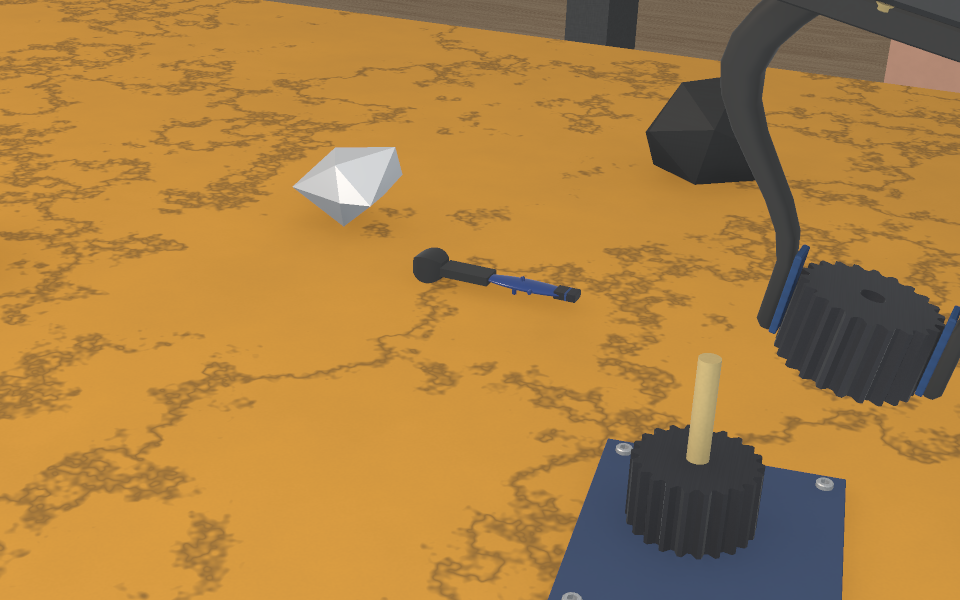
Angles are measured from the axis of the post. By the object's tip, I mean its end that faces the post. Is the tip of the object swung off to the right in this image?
No.

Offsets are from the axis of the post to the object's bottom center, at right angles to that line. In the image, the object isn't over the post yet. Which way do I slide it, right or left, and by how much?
Left, 29.9 mm

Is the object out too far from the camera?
No

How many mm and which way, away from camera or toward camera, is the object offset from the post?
3.8 mm toward the camera.

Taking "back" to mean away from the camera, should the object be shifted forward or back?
back
